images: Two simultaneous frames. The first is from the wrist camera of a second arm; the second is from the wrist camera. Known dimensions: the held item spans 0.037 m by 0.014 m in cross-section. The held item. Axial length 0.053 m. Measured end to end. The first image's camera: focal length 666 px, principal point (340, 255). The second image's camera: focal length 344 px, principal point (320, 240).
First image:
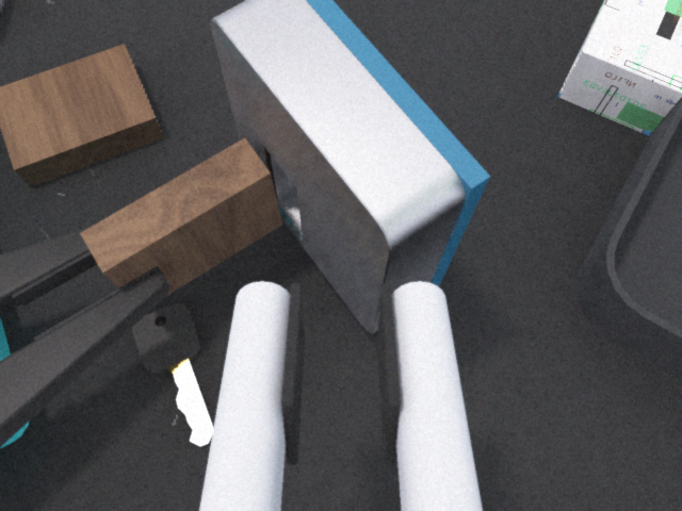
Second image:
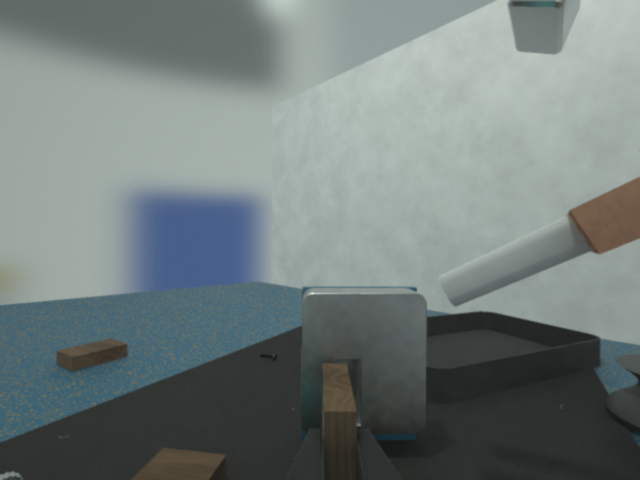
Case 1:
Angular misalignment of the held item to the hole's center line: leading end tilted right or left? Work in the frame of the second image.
Right
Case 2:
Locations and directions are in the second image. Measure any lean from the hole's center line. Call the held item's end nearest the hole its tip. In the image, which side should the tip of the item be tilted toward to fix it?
Left
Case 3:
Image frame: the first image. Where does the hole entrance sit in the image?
(284, 198)
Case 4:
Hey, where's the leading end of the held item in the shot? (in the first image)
(265, 184)
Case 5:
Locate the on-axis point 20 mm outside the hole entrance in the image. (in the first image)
(230, 232)
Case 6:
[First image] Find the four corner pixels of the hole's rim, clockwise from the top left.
(266, 150), (295, 187), (301, 239), (276, 206)
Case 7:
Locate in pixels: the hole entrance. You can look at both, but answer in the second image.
(347, 392)
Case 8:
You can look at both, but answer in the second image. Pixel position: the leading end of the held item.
(334, 395)
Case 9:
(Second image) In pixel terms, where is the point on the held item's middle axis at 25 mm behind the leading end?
(336, 418)
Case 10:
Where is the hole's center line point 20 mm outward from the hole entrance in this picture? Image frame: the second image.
(351, 409)
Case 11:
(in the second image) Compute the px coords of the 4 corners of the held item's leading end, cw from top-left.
(322, 363), (346, 363), (346, 426), (322, 426)
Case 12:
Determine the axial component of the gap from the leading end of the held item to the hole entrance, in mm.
2
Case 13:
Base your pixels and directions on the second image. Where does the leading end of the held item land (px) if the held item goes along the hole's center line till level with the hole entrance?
(334, 393)
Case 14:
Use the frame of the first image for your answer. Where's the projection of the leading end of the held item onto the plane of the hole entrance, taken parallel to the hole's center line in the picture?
(271, 180)
